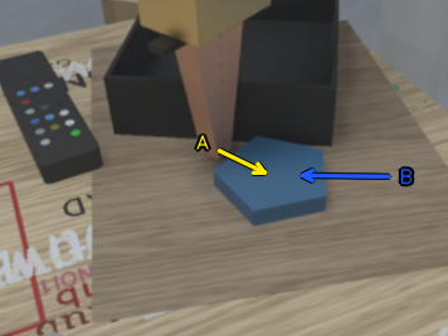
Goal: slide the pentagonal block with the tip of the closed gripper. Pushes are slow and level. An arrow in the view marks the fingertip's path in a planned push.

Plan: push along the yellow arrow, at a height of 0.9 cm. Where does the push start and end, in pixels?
From (219, 150) to (264, 172)

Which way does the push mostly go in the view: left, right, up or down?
right

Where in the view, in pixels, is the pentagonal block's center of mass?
(274, 178)

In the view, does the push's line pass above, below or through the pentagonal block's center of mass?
Through it

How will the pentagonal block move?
It slides along with almost no turn.
